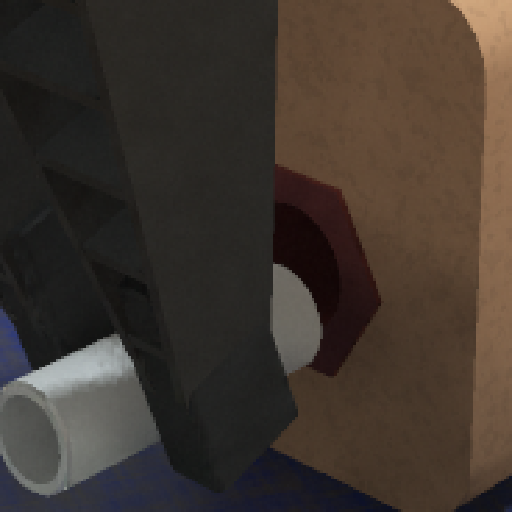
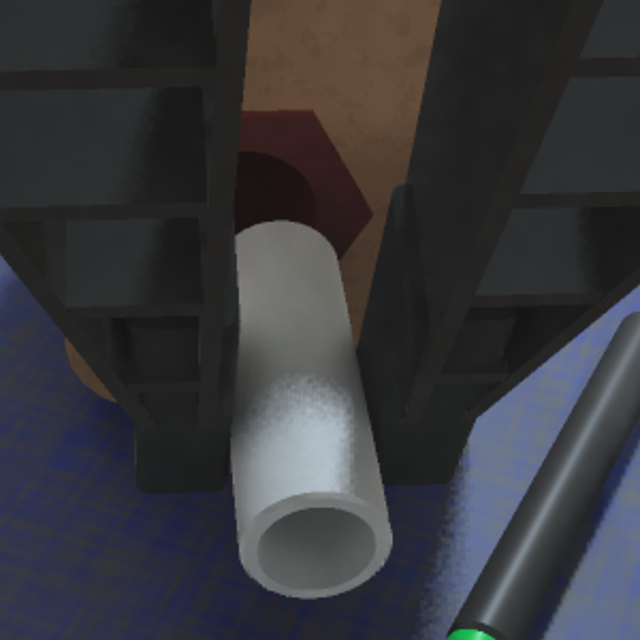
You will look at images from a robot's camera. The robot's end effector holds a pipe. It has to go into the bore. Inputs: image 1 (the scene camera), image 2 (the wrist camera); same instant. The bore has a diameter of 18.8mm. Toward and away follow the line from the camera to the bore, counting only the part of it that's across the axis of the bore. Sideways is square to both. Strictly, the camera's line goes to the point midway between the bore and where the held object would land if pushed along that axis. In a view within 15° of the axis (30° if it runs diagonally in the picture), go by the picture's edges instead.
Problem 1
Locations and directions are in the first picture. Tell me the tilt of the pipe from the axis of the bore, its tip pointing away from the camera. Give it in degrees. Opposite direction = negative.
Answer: -1
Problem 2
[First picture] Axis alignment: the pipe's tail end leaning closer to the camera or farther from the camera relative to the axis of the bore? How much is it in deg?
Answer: 1 degree farther
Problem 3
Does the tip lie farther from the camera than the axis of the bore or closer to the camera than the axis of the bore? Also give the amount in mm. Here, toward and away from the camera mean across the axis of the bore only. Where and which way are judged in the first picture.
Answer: 0.8 mm closer
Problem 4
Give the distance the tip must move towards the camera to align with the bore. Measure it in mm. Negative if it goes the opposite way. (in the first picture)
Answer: -0.8
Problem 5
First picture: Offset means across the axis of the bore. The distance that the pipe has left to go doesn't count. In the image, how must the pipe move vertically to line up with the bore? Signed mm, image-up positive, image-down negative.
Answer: +5.4 mm
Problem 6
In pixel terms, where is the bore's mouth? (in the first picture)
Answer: [290, 267]
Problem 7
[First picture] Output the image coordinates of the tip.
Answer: [281, 315]
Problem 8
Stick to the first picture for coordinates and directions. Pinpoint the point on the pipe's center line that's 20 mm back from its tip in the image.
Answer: [176, 367]
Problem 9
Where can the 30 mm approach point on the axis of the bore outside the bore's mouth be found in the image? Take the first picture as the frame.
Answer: [135, 341]
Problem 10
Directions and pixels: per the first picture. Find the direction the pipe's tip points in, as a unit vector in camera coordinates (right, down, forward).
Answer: [0.65, -0.17, 0.74]
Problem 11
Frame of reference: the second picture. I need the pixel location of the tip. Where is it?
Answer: [276, 273]
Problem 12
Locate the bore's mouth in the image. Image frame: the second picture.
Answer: [240, 220]
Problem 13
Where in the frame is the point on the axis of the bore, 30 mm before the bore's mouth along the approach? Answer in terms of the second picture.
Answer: [263, 377]
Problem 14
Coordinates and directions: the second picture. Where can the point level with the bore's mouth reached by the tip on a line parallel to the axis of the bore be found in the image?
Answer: [271, 245]
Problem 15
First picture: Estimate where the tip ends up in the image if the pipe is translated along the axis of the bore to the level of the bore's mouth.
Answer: [310, 301]
